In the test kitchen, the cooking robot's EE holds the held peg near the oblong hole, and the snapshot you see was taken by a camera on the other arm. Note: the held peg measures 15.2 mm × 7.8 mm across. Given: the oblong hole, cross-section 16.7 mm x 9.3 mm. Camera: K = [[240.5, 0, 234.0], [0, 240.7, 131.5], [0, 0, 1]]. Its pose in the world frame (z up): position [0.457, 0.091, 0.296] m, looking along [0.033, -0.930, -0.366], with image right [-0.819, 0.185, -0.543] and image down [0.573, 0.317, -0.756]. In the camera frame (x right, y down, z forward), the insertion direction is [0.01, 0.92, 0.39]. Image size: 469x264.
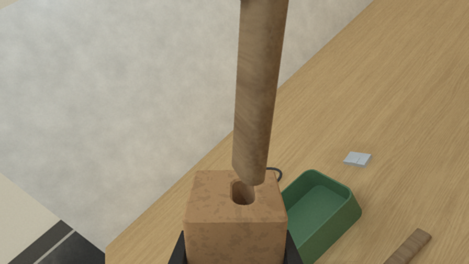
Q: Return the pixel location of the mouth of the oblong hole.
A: [243, 190]
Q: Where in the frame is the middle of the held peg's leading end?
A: [247, 172]
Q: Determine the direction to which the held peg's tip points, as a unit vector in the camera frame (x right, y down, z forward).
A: [-0.05, 0.89, 0.45]
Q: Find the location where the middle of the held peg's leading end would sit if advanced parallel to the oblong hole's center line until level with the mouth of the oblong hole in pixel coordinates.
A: [246, 215]
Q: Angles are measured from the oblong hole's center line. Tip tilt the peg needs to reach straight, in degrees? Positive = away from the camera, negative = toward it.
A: -4°
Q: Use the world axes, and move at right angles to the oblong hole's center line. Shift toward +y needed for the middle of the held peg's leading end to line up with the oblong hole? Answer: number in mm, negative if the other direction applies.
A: -14.5
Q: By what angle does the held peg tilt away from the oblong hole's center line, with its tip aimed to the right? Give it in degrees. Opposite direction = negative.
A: -3
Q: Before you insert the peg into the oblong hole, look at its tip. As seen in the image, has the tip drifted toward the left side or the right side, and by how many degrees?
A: The left side, 3 degrees
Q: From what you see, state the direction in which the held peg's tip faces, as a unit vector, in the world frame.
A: [0.57, -0.15, -0.81]
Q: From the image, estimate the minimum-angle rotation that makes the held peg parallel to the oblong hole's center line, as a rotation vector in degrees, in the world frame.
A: [4, 3, 2]
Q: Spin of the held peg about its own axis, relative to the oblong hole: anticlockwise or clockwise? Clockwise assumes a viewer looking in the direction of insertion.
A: anticlockwise
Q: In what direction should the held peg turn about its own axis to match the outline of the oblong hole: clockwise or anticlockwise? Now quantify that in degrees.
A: clockwise, 21 degrees
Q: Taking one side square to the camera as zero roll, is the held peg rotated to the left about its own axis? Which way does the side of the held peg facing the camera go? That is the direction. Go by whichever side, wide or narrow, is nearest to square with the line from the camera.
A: no
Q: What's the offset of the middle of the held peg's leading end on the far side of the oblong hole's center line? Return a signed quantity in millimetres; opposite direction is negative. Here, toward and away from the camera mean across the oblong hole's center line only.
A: -14.6
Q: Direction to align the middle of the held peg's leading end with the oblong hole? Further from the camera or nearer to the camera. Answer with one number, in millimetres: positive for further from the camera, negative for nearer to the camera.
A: 14.6
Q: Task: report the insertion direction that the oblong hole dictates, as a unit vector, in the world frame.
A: [0.54, -0.07, -0.84]
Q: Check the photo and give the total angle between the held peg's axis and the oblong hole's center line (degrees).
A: 5 degrees
